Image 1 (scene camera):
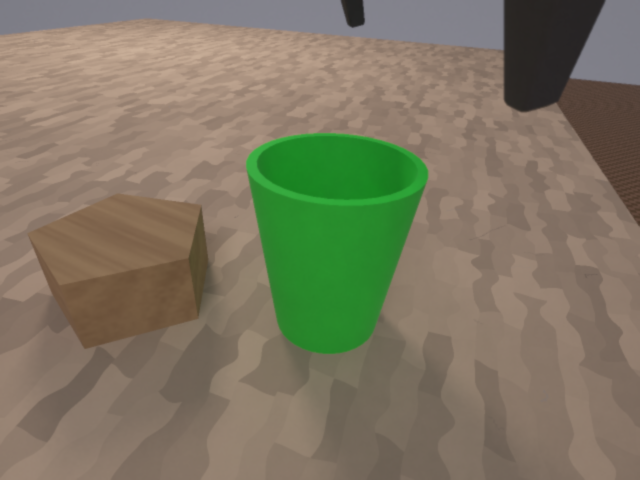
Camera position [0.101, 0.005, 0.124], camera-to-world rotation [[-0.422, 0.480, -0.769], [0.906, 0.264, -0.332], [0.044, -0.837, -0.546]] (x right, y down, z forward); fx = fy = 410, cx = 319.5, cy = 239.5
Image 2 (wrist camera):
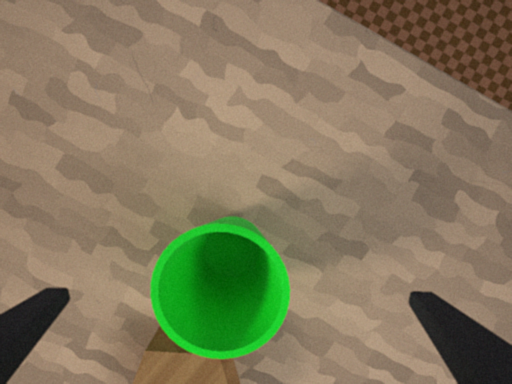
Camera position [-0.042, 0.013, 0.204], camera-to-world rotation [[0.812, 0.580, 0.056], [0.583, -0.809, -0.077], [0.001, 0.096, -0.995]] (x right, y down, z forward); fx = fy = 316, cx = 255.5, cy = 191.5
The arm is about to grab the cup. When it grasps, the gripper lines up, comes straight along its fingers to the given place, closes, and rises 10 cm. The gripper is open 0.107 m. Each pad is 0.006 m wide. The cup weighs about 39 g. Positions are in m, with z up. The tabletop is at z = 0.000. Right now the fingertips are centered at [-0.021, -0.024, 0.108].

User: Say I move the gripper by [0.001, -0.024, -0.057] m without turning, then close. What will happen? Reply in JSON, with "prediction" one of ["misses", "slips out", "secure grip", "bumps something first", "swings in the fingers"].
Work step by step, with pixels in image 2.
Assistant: Open fingertips: [112, 284] and [326, 286]
Their height above the table: 0.051 m
Way in: clear.
The fingers overlap it by 0.021 m from their tips.
Width at the pads: 0.057 m
Once gripped, the pads press on it about 20° from head-on.
Weight: about 39 g
Center of mass: [227, 265]
The pads can hold that.
Answer: {"prediction": "secure grip"}

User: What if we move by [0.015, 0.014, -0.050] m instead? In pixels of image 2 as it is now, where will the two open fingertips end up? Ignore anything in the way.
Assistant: [175, 245] and [401, 247]

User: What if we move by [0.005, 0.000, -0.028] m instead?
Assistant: [120, 271] and [385, 274]
